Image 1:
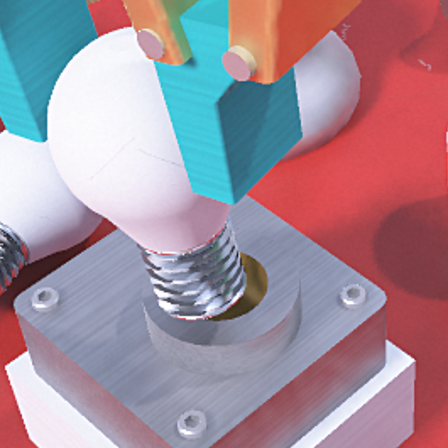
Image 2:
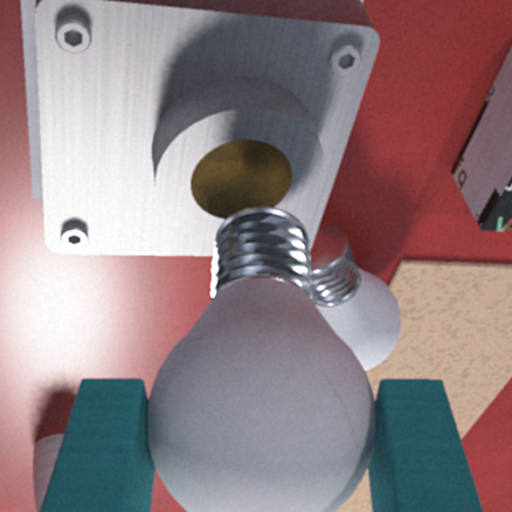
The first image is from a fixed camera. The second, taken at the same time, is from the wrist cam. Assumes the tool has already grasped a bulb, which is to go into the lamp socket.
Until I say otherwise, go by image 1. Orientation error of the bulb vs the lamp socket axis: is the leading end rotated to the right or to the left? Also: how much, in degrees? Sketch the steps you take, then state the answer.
Leading end at (203, 290)
50 mm back along its center line: (129, 61)
If it were straight, that would be at (169, 76)
The difference has a component of 38.7 px to the left
At about 6.49 px/mm, that's 38.7 / 6.49 = 6.0 mm
Its tail end leans asin(6.0 / 50) = 7° that way, so its leading end points to the right
Answer: right, 7°
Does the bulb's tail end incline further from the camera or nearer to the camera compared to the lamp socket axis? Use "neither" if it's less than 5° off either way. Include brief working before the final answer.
Leading end at (203, 290)
50 mm back along its center line: (129, 61)
If it were straight, that would be at (169, 76)
The difference has a component of 23.6 px further from the camera
At about 4.01 px/mm, that's 23.6 / 4.01 = 5.9 mm
Its tail end leans asin(5.9 / 50) = 7° that way, so its leading end points nearer to the camera
Answer: further
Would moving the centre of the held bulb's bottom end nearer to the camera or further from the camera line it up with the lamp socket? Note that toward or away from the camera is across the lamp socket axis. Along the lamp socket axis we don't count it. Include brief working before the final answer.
Image 1: leading end at (203, 290), lamp socket at (220, 284)
Image 2: leading end at (261, 239), lamp socket at (241, 182)
Let g be the gap along the axis, d the offset away from image 1's camera, and s the offset to the right in image 1
s ≈ -3.4 mm
In image 1 it looks -0.6 mm out along the axis: 0.67 g + 0.74 d + 0.01 s = -0.6
In image 2 it looks 10.5 mm out along the axis: 0.65 g - 0.62 d - 0.43 s = 10.5
Solving: g = 7.1 mm, d = -7.2 mm
Answer: further
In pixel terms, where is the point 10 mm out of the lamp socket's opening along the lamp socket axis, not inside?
(215, 248)
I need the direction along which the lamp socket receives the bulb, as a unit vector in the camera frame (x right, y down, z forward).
[0.00, 0.69, 0.73]
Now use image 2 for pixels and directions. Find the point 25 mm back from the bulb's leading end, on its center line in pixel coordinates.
(261, 352)
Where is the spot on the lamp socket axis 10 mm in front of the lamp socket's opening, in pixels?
(250, 221)
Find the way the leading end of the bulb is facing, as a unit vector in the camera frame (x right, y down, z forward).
[0.01, -0.77, 0.63]
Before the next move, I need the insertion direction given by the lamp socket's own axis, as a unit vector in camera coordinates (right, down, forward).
[-0.16, -0.77, 0.62]
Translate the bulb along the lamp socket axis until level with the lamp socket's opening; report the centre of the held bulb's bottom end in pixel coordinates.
(255, 212)
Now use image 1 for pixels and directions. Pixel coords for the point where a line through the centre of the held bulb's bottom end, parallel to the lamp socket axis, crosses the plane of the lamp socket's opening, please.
(207, 315)
